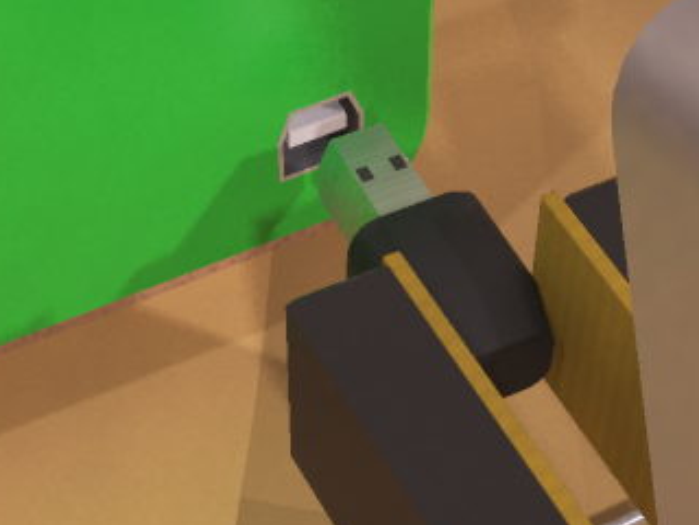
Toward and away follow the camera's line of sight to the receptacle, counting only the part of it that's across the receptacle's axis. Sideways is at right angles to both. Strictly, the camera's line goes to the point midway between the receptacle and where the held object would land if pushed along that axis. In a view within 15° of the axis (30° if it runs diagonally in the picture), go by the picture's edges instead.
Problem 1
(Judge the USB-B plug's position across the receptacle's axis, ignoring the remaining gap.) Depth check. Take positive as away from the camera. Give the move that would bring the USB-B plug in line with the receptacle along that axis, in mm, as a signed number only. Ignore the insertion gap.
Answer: +3
